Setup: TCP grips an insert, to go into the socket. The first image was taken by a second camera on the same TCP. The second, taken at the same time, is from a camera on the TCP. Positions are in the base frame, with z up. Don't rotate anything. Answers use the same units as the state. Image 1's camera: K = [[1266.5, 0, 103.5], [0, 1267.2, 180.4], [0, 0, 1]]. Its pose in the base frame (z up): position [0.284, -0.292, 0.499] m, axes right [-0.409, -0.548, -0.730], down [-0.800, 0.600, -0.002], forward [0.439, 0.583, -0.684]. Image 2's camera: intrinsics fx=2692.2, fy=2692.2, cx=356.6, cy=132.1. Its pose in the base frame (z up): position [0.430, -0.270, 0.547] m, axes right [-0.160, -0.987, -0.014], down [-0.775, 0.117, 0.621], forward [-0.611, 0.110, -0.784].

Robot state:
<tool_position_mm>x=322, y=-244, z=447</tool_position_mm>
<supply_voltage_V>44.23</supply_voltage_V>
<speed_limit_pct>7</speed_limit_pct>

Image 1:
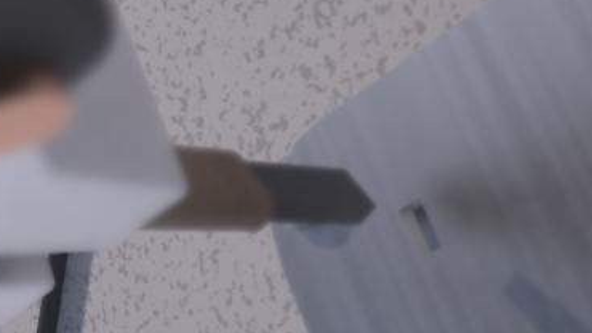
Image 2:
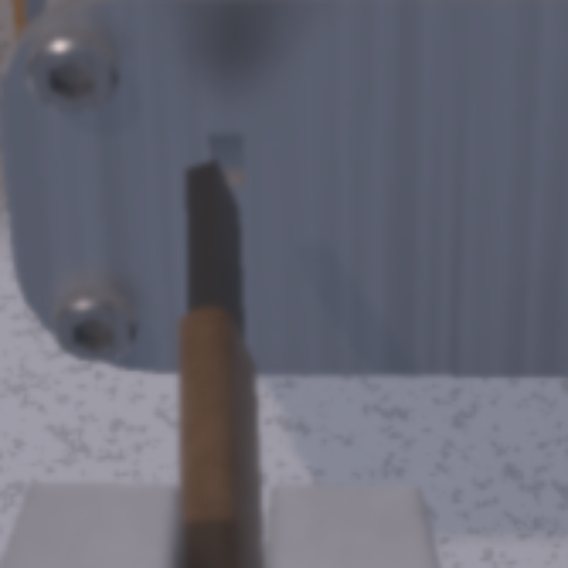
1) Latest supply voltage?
44.23 V
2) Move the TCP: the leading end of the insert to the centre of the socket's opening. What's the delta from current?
x=-3, y=0, z=-7
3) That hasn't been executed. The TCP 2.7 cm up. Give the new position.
x=322, y=-244, z=474
